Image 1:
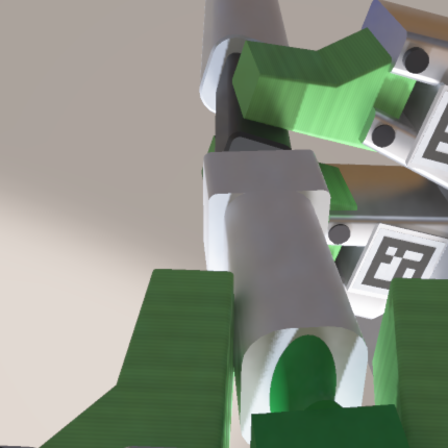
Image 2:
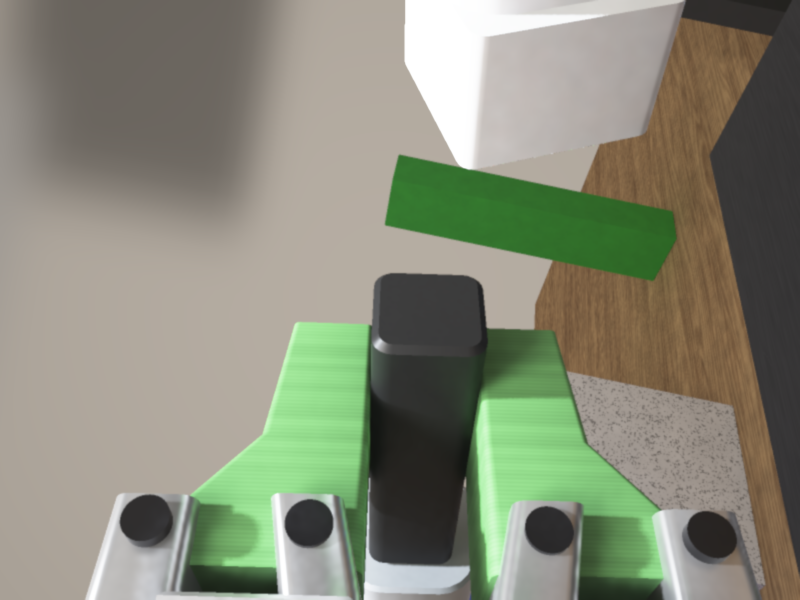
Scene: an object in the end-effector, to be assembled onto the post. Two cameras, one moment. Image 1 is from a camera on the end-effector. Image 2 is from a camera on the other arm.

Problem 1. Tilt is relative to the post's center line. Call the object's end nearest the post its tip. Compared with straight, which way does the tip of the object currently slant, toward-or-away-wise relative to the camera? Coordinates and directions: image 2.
Away from the camera
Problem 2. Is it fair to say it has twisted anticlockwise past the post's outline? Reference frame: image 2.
Yes
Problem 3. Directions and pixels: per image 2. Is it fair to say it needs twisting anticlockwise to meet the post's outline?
No
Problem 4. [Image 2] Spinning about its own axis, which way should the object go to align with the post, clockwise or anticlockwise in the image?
It should go clockwise.
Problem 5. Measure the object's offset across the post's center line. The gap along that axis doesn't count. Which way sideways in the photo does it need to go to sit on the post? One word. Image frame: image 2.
left
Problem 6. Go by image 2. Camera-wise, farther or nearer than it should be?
Farther
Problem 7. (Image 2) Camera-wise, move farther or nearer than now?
Nearer
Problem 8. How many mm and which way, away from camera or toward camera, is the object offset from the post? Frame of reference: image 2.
3.1 mm away from the camera.
